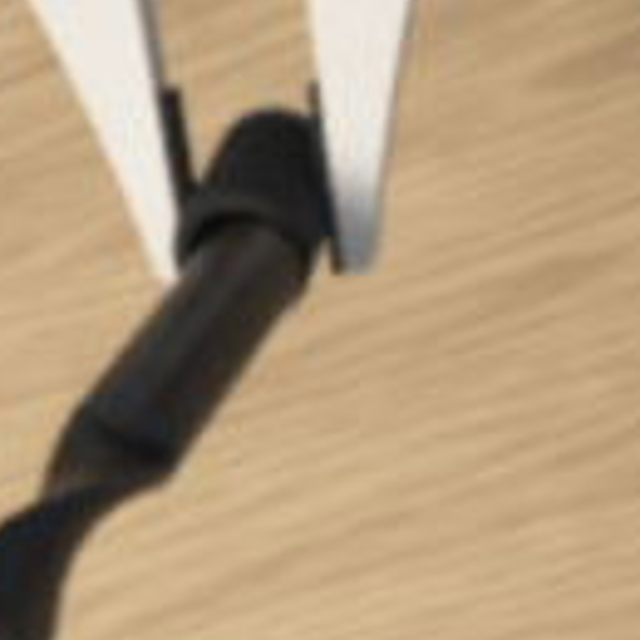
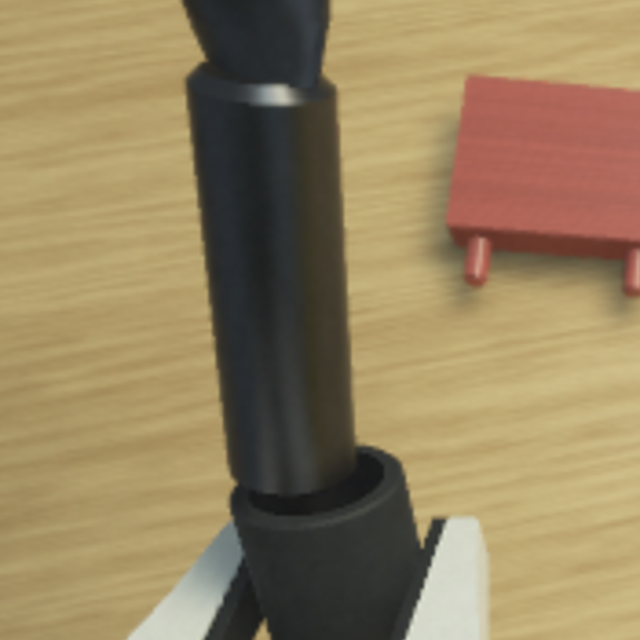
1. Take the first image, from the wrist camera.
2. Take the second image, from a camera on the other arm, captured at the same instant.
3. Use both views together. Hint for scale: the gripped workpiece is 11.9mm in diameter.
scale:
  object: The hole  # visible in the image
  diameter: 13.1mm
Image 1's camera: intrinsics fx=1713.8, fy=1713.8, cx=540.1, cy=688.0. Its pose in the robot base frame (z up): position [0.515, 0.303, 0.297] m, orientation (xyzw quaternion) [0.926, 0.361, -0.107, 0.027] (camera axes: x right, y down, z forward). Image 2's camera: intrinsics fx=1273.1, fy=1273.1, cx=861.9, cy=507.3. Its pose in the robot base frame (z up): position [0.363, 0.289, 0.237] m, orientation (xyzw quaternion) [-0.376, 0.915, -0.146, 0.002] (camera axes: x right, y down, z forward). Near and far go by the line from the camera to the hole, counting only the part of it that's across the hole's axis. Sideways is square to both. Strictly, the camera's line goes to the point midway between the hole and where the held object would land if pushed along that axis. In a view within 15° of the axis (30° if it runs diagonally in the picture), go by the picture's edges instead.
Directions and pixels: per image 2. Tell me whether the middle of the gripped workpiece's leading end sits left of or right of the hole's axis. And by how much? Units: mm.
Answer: 1.9 mm left
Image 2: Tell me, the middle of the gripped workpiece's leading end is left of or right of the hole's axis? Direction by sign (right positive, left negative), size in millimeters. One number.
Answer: -1.9
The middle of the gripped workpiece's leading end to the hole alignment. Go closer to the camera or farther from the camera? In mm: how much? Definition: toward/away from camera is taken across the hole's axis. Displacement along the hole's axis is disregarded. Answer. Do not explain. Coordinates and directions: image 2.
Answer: 1.0 mm closer
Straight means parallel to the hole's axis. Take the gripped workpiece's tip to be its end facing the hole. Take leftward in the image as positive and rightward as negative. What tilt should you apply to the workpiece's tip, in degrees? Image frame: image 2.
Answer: -8°
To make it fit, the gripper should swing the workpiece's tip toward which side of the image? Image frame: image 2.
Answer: Right
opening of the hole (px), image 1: (240, 260)
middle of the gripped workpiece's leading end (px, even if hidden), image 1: (256, 263)
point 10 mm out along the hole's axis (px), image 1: (222, 300)
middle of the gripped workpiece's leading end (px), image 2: (294, 473)
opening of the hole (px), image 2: (317, 481)
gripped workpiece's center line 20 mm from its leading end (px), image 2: (279, 289)
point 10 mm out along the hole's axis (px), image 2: (293, 393)
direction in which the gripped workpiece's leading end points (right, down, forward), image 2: [-0.16, 0.84, 0.52]
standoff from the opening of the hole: 0.9 mm
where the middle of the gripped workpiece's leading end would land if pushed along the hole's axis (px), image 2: (296, 481)
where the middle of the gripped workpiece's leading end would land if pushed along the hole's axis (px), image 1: (258, 259)
